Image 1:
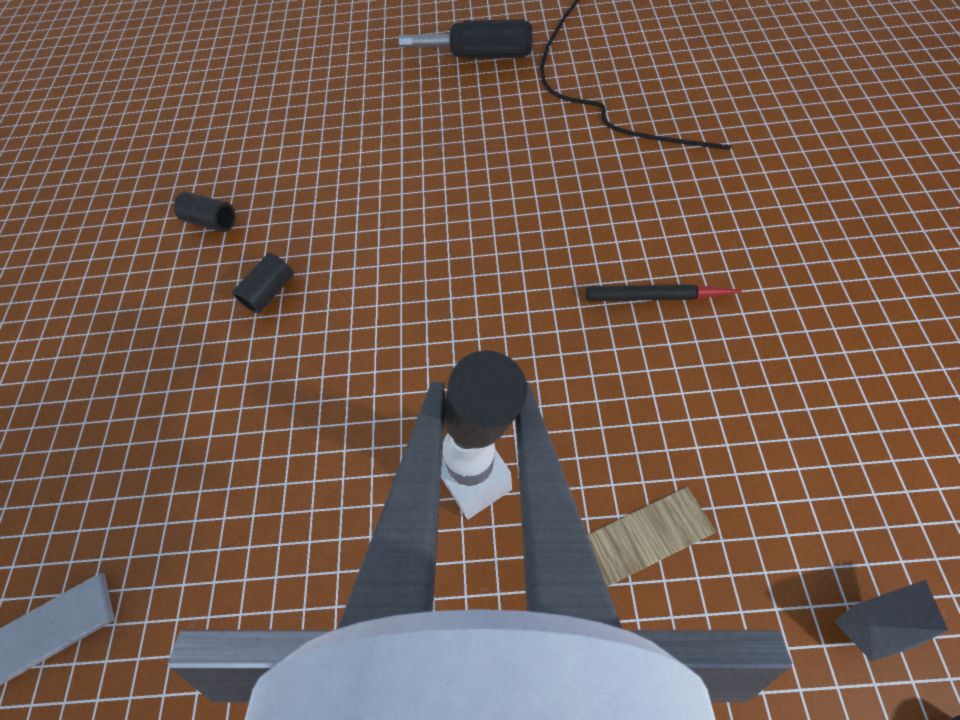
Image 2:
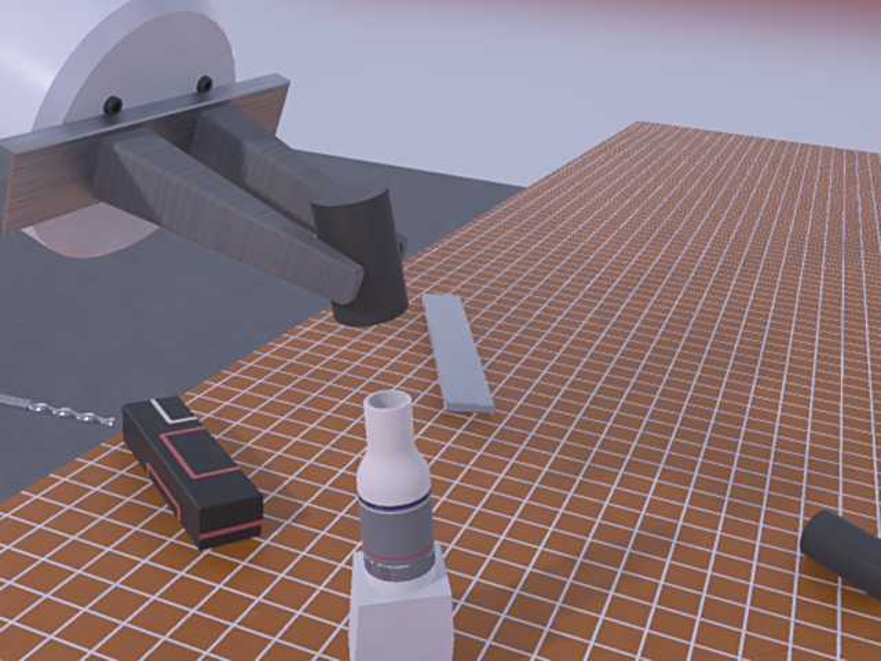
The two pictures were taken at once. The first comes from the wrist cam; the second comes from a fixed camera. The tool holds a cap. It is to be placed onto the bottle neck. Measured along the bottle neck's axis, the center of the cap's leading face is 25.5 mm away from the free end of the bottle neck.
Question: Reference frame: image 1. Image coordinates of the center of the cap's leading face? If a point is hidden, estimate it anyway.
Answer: [475, 416]
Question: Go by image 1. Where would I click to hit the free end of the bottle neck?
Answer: [467, 434]
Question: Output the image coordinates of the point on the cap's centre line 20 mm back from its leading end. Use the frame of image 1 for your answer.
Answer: [483, 399]
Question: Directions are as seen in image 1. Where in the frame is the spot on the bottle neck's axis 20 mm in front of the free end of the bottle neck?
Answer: [465, 418]
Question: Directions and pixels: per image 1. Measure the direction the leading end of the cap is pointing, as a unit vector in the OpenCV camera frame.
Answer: [-0.10, 0.31, 0.94]
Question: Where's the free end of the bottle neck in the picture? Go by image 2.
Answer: [387, 399]
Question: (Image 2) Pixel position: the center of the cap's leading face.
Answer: [371, 310]
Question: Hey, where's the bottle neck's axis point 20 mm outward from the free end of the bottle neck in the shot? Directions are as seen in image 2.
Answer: [381, 327]
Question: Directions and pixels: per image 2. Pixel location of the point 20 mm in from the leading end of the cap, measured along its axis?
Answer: [356, 234]
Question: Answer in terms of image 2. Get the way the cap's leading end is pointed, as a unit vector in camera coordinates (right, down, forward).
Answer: [0.14, 0.89, 0.43]
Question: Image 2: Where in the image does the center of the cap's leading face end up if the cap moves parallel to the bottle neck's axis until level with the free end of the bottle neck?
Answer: [379, 404]
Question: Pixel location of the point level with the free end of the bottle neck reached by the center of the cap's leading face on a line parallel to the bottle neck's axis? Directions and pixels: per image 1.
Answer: [476, 436]
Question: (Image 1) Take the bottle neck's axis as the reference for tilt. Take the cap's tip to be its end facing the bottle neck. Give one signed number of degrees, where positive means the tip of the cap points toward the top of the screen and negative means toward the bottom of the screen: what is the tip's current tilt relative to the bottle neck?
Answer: 3
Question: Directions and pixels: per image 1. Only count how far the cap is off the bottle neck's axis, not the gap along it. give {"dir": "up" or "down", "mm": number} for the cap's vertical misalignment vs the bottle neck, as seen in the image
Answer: {"dir": "down", "mm": 0.9}
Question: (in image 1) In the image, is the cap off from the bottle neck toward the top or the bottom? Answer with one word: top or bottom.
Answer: bottom
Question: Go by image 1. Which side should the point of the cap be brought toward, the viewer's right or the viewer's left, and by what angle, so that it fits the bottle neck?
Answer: The viewer's right, 6°
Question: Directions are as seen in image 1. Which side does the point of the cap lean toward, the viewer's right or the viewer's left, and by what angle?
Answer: The viewer's left, 6°
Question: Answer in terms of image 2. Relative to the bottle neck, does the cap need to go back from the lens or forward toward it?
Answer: Back from the lens, 2.1 mm.
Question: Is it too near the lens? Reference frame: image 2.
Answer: Yes
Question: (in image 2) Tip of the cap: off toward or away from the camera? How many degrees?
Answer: Away, 3°
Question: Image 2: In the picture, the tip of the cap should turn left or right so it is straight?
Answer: left
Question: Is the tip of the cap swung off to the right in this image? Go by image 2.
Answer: Yes.
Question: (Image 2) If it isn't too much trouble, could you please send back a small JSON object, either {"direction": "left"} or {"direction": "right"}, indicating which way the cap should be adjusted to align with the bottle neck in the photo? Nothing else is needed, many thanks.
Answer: {"direction": "right"}
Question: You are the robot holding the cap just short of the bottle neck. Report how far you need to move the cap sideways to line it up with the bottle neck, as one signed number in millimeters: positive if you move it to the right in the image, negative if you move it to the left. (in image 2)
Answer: +2.2 mm
